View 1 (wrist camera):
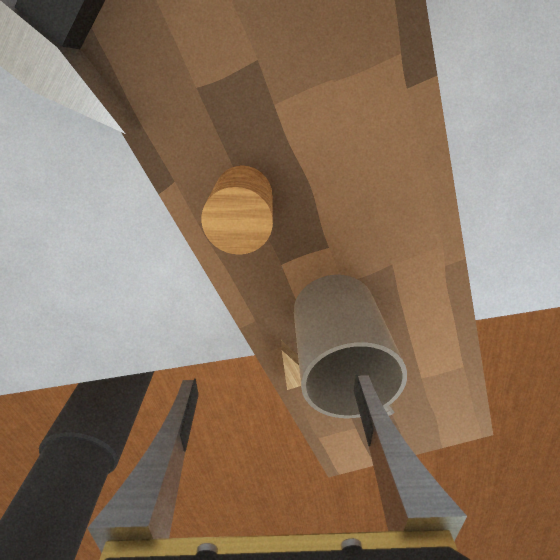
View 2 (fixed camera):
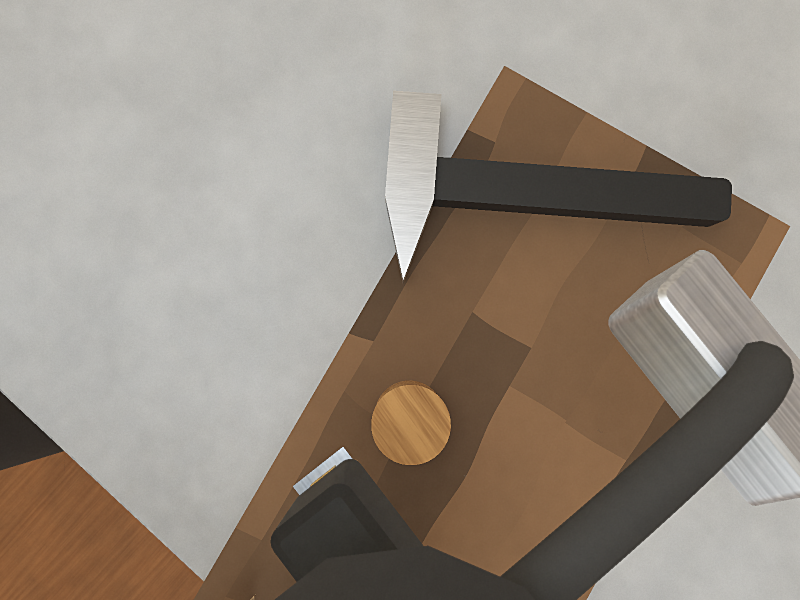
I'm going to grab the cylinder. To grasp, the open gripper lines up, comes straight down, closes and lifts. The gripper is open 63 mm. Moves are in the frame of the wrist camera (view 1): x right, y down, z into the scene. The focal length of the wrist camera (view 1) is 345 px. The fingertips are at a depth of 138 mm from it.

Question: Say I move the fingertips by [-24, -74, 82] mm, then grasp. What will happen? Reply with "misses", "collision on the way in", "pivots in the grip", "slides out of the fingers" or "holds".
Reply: misses

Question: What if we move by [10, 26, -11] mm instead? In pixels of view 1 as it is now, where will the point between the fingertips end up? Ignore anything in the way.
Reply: [304, 464]

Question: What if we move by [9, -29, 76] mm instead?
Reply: [291, 300]
